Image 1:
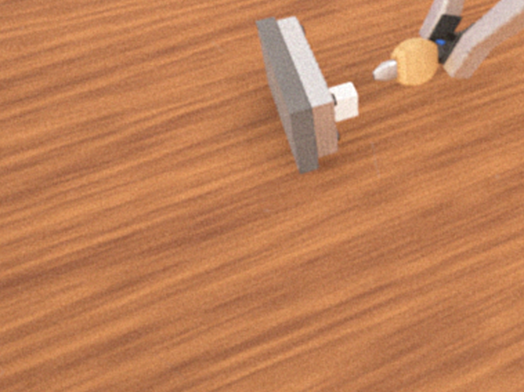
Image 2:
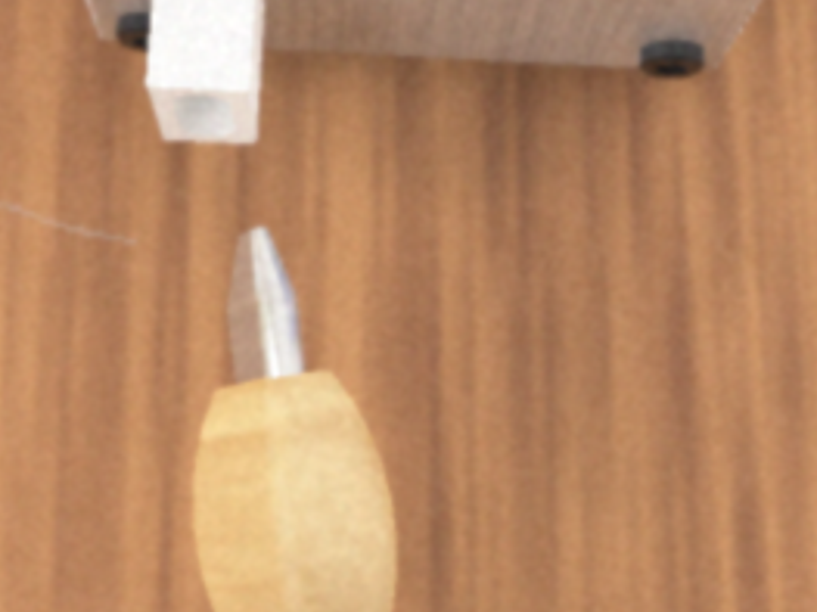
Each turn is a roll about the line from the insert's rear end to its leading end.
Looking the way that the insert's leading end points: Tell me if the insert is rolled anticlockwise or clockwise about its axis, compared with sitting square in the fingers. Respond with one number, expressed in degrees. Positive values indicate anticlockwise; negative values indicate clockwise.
-22
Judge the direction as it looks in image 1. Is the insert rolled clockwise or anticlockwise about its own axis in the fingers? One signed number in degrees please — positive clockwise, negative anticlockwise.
-22
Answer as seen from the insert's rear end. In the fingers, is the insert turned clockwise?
yes
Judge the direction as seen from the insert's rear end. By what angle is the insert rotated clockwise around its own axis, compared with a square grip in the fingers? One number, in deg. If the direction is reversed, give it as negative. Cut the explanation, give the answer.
22
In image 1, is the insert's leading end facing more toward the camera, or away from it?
toward
